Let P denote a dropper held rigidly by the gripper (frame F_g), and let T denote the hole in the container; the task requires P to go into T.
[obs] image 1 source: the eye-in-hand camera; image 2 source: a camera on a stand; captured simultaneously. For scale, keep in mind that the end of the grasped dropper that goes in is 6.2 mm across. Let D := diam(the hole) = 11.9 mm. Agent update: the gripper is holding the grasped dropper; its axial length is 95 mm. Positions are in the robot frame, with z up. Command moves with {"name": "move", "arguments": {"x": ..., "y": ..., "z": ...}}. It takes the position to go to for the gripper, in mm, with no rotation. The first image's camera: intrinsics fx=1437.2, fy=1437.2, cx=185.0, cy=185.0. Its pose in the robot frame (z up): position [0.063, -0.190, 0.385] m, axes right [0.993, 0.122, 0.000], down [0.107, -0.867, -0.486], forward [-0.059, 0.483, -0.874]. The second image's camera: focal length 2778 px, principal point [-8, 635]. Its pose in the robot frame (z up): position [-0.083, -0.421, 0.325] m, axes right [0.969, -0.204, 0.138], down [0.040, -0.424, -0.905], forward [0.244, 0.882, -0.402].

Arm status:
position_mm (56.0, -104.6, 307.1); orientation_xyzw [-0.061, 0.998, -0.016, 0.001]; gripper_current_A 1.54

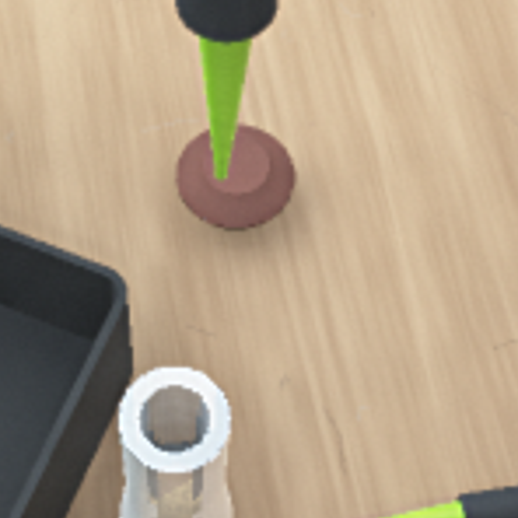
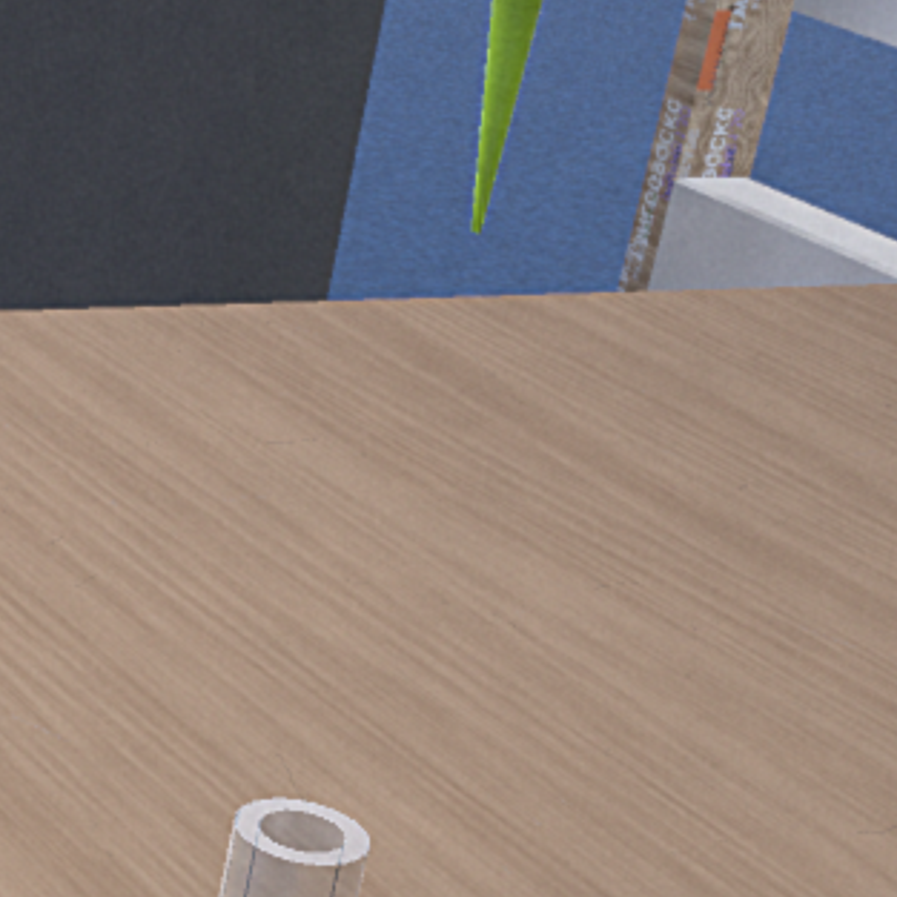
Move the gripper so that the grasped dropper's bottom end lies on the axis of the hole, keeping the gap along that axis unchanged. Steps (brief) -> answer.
Now at (56.0, -104.6, 307.1)
Move by (-6.1, 0.6, 0.0)
x: 56.0 - 6.1 = 49.9
y: -104.6 + 0.6 = -104.0
z: 307.1 + 0.0 = 307.1
Answer: {"name": "move", "arguments": {"x": 49.9, "y": -104.0, "z": 307.1}}
